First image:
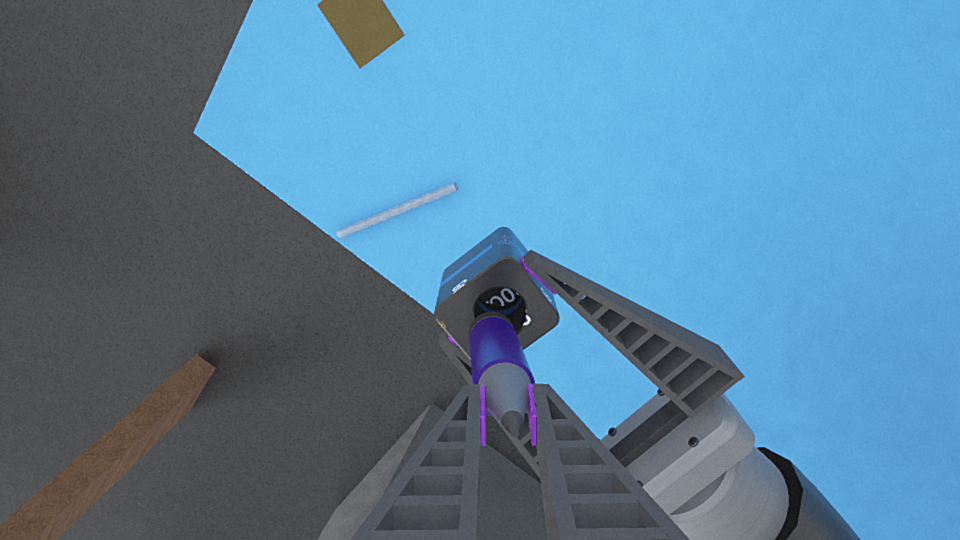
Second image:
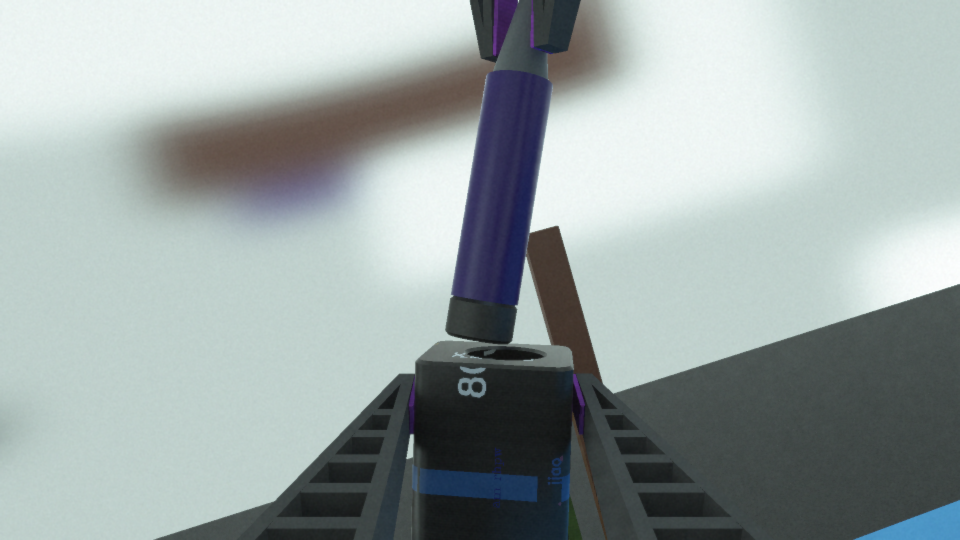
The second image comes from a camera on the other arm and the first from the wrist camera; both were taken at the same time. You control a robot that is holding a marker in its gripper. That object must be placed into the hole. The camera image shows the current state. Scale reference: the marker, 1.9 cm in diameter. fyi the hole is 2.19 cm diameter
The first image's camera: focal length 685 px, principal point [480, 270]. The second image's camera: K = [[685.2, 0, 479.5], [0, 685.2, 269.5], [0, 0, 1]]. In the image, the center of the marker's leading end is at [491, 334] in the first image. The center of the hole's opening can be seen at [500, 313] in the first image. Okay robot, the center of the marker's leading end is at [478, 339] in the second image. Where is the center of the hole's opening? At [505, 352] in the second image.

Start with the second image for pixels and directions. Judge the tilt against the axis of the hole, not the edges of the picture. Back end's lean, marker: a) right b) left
a
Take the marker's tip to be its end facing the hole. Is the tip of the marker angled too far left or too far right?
Too far left
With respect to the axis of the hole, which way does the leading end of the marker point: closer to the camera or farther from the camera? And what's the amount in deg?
4° closer
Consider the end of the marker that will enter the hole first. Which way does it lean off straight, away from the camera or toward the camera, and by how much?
Toward the camera, 4°
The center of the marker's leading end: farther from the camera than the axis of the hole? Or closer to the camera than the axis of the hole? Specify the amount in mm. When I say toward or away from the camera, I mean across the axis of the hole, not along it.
2.9 mm closer
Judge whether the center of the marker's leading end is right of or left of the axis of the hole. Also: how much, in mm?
7.8 mm left
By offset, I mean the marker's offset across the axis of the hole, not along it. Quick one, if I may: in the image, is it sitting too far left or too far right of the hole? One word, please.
left
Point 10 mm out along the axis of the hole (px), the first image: [500, 321]
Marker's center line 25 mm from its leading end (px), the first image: [495, 349]
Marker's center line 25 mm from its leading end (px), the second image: [492, 250]
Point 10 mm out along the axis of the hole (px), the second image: [506, 317]
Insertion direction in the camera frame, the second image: [-0.03, 1.00, 0.05]
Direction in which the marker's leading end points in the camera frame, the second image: [-0.16, 0.99, -0.02]
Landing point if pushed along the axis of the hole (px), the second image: [477, 353]
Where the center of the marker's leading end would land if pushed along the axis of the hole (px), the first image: [491, 330]
